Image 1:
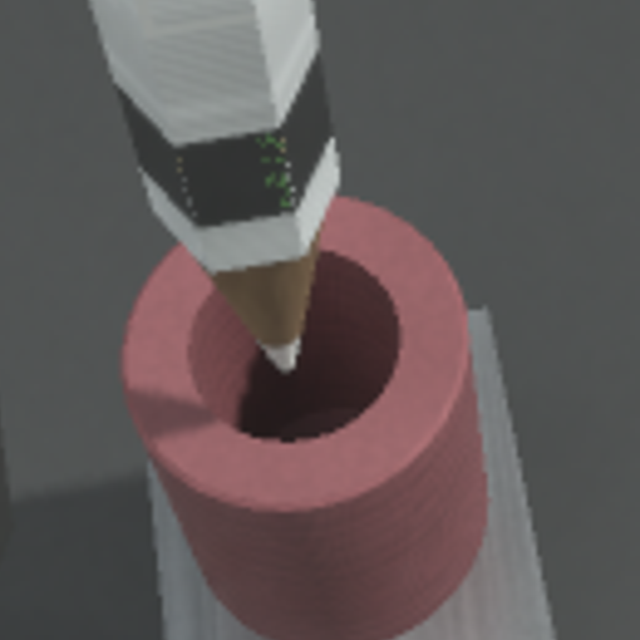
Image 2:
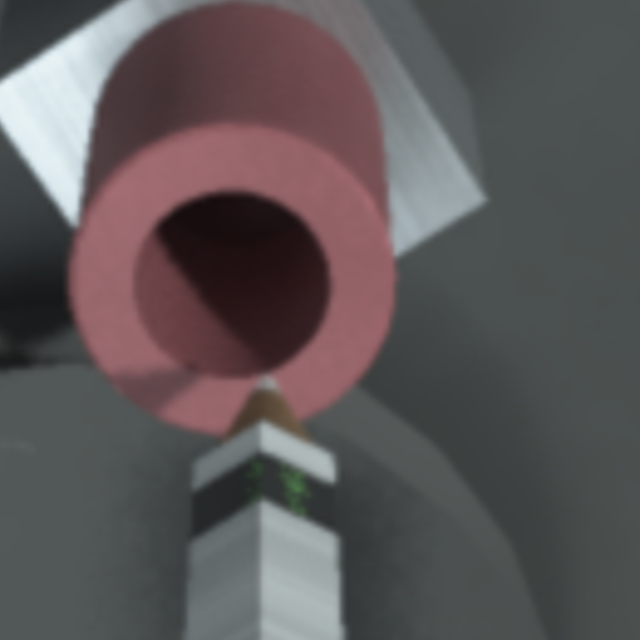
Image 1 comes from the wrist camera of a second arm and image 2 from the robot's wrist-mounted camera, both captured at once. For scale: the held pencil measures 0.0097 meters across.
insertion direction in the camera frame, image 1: [0.00, 0.55, 0.84]
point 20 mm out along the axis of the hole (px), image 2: (228, 405)
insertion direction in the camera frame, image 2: [0.00, -0.55, 0.84]
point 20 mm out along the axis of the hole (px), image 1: (251, 186)
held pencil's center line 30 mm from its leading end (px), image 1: (221, 80)
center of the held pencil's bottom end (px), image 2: (265, 382)
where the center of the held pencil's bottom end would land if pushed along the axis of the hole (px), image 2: (266, 343)

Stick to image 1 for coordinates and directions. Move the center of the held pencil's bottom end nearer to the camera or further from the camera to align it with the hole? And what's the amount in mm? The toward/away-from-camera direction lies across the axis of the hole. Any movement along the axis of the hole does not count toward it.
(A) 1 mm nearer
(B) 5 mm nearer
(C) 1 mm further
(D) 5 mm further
D

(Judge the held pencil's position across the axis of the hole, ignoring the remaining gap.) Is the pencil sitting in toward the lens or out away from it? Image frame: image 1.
in
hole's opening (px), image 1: (294, 342)
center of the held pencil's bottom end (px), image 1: (286, 363)
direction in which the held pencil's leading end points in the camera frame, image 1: [-0.01, 0.57, 0.82]
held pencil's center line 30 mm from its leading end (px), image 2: (265, 568)
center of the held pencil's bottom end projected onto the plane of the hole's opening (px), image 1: (299, 410)
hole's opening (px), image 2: (232, 286)

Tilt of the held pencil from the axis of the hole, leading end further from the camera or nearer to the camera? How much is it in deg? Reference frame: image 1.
nearer, 1°
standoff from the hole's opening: 7 mm
